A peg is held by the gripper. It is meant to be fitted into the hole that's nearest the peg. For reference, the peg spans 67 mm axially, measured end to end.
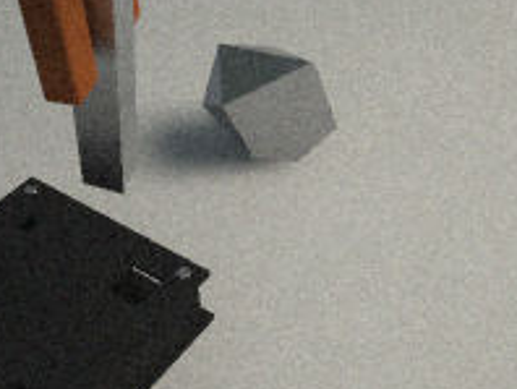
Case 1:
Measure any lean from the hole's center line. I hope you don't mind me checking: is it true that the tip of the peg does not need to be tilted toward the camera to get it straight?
No
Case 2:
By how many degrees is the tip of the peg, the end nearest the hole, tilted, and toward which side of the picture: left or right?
5° to the left
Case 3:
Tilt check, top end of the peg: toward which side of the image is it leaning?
Right
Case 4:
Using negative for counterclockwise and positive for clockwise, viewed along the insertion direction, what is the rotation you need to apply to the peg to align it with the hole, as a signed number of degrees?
+22°
